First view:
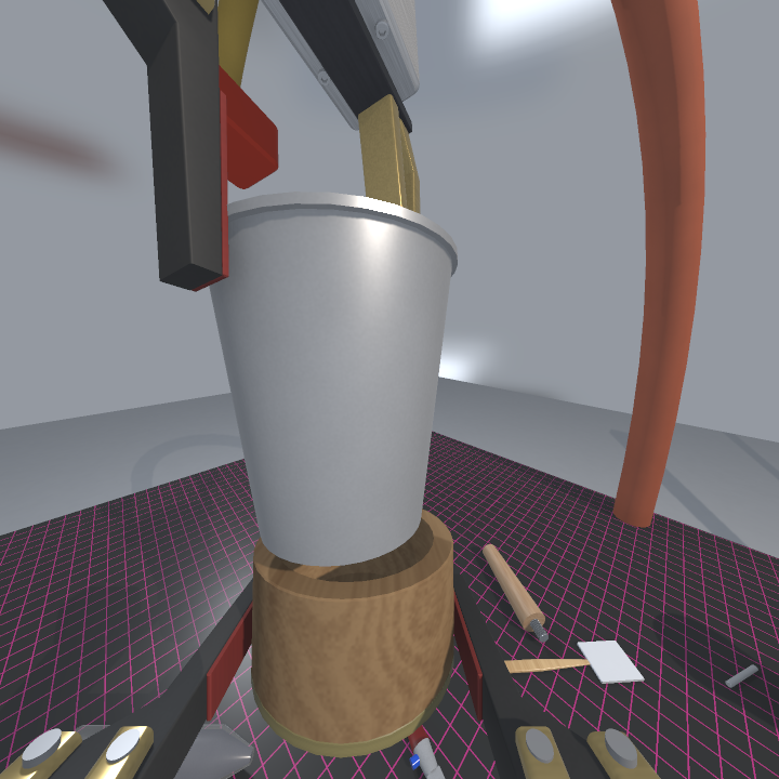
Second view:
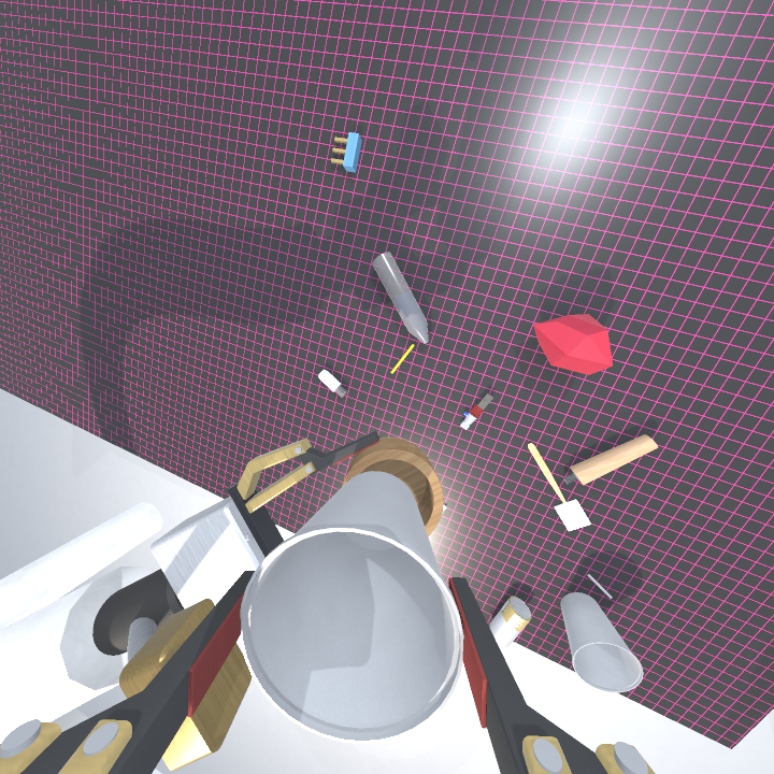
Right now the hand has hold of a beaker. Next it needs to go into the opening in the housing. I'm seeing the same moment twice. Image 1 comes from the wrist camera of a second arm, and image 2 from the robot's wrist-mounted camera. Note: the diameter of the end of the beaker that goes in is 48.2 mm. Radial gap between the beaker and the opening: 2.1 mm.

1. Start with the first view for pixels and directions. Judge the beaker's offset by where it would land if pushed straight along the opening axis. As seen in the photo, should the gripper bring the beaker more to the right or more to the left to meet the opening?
It should bring it more to the right.

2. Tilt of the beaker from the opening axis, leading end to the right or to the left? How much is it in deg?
Right, 2°

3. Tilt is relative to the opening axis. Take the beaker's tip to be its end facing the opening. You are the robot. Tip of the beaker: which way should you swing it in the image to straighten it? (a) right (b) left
b

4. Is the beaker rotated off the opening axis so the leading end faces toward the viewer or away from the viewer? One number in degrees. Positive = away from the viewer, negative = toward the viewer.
5

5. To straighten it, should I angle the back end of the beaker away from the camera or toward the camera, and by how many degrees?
Away from the camera, 5 degrees

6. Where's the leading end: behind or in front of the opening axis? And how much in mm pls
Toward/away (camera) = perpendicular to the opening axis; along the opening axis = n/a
In front, 8.4 mm

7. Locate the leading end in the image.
(344, 512)

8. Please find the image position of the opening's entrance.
(357, 531)

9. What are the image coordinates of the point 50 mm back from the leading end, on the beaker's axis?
(339, 353)

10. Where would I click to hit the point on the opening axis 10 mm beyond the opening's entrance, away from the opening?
(357, 502)

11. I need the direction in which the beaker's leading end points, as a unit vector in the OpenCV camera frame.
[0.02, 1.00, 0.05]

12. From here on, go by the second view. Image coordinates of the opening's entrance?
(391, 501)

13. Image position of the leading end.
(376, 511)

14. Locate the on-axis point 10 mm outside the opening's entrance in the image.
(392, 509)

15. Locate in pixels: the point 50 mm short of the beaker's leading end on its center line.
(361, 576)

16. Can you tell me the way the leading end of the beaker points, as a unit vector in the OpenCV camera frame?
[0.09, -0.06, 0.99]

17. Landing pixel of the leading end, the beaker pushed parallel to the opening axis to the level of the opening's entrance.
(376, 503)

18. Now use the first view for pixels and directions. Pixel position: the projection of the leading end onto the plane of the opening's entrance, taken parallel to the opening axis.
(343, 545)

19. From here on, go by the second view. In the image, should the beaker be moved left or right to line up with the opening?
Right
